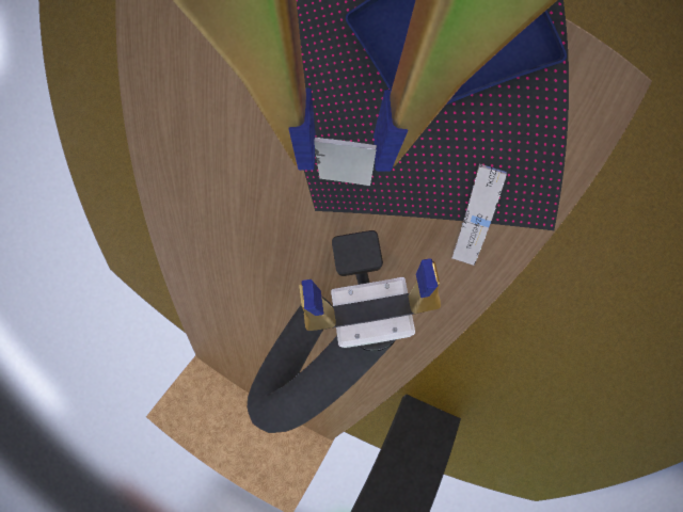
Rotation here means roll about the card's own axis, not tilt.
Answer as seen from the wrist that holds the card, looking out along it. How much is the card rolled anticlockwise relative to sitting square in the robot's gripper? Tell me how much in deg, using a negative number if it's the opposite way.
-9.8
